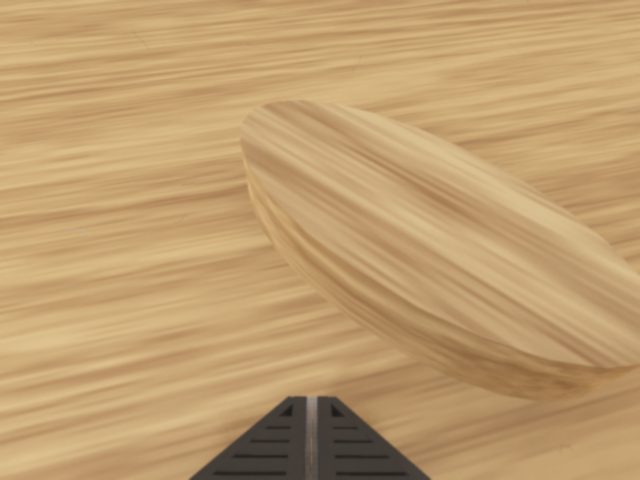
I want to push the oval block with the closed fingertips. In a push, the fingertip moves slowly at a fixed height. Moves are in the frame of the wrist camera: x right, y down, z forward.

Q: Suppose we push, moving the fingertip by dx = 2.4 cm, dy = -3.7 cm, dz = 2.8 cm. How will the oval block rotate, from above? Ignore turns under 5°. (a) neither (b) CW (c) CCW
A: a
